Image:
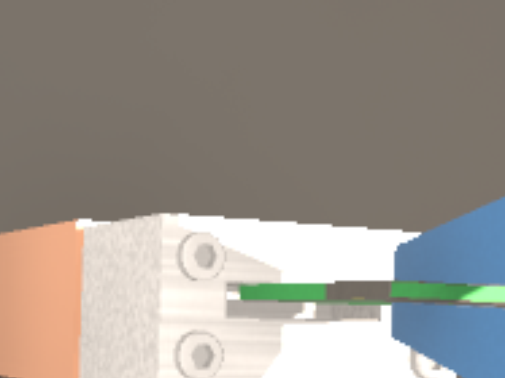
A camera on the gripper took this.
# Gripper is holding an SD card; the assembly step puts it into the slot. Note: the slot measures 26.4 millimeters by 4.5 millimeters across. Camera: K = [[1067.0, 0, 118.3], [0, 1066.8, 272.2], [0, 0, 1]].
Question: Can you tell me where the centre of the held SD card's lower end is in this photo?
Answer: [310, 295]
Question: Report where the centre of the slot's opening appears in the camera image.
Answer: [308, 302]
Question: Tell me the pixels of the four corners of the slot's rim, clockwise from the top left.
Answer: [228, 283], [383, 290], [382, 320], [227, 315]
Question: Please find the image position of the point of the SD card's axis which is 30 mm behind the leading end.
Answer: [460, 293]
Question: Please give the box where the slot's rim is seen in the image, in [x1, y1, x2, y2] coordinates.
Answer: [227, 283, 383, 320]
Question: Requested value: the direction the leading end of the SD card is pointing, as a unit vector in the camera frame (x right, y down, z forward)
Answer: [-0.42, 0.03, 0.91]
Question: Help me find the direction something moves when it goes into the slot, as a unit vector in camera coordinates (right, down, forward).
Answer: [-0.42, 0.03, 0.91]
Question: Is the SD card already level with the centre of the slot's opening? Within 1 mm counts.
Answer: yes
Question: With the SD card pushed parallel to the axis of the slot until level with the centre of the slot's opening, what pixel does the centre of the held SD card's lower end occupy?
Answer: [309, 295]
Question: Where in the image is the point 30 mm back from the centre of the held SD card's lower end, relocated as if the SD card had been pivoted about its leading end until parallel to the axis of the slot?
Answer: [460, 293]
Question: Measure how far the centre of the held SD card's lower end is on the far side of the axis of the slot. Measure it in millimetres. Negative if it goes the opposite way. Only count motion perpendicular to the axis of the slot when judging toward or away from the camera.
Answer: 0.3
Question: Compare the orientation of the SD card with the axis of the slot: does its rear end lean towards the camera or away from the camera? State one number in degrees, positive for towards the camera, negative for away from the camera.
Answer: 0
